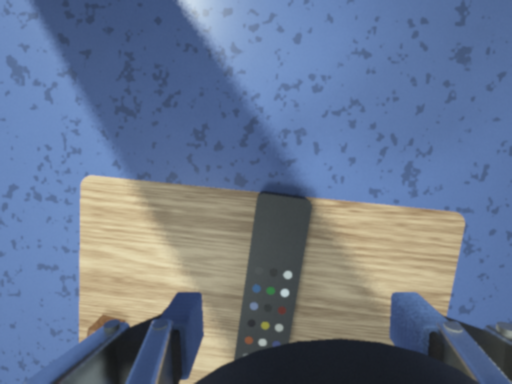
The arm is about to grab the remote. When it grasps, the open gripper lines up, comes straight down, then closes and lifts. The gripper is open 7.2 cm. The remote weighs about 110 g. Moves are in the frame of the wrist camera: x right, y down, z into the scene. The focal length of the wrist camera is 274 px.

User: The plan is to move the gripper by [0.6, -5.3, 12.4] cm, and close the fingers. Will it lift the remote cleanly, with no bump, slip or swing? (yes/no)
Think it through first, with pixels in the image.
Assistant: Open fingertips: [238, 186] and [324, 184]
Their height above the table: 0.7 cm
Way in: clear.
The fingers overlap it by 1.1 cm from their tips.
They meet a corner or a slope.
That's too steep for friction to hold.
Answer: no

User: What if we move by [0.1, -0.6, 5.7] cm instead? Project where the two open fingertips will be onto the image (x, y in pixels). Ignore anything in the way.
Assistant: [222, 263] and [344, 262]

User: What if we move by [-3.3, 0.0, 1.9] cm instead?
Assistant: [140, 296] and [296, 296]

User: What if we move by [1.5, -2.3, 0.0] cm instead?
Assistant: [241, 256] and [428, 255]

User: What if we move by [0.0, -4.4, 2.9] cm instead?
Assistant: [214, 200] and [360, 198]
